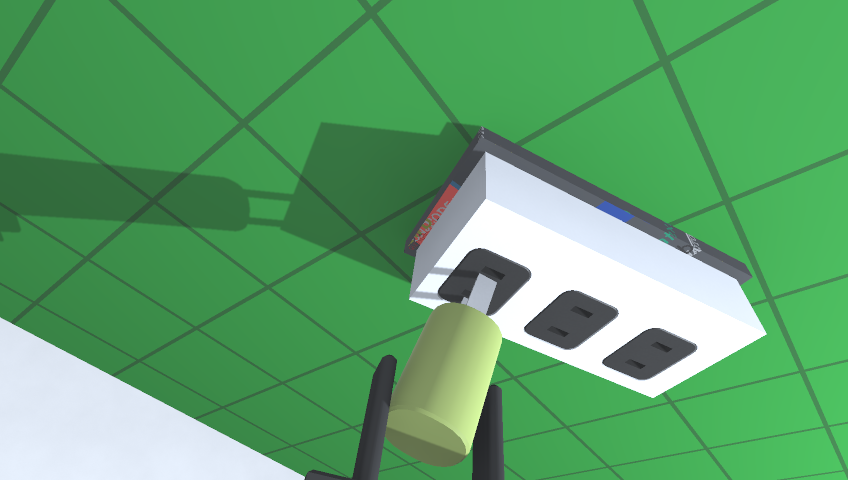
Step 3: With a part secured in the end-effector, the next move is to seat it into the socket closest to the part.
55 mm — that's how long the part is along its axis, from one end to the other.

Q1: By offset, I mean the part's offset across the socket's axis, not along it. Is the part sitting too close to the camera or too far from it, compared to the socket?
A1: Too far
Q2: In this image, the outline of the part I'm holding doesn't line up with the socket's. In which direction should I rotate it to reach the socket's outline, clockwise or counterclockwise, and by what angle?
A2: Clockwise, 7°.
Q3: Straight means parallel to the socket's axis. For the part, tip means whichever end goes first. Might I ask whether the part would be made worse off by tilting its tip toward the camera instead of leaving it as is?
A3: No
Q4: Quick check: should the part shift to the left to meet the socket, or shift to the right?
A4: It should shift to the right.
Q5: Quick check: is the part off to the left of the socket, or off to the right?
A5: It's off to the left.
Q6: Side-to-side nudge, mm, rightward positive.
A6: 1 mm
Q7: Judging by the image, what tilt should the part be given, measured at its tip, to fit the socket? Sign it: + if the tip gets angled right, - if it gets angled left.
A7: -14°
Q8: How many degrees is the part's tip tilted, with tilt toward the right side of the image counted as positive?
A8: 14°
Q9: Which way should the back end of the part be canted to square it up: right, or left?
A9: It should be canted right.
